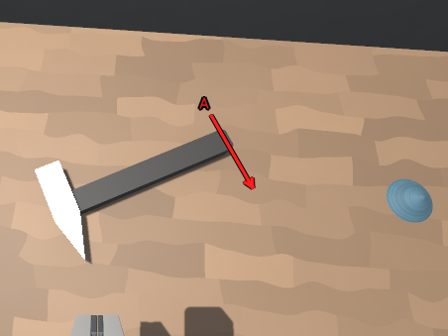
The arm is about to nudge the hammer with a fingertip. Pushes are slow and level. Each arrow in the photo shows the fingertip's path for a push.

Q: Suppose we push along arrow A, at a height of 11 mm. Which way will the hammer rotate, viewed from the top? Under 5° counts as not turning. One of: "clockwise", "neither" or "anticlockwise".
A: clockwise
